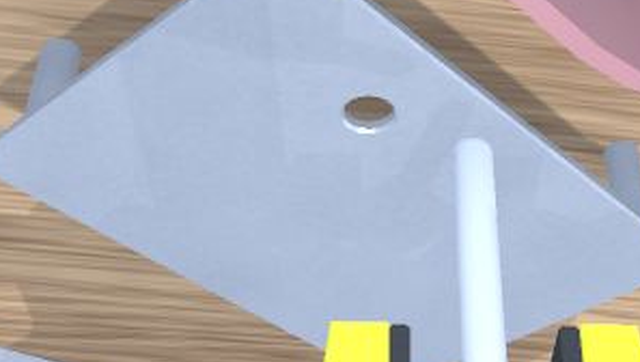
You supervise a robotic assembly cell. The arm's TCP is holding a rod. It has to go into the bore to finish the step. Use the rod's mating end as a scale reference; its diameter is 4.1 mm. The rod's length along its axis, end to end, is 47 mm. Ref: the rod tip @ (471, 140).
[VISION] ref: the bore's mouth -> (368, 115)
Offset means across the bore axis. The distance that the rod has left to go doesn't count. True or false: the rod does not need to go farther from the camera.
False
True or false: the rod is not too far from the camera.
True
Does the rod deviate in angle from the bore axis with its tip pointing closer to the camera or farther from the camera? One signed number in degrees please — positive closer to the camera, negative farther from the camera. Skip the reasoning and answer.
0
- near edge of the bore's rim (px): (367, 98)
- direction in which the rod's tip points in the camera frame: [0.01, -0.76, 0.65]
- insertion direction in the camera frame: [0.01, -0.76, 0.65]
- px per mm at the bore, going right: 8.8
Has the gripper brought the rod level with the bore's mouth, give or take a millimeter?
no
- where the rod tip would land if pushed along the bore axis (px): (468, 84)
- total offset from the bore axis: 12 mm
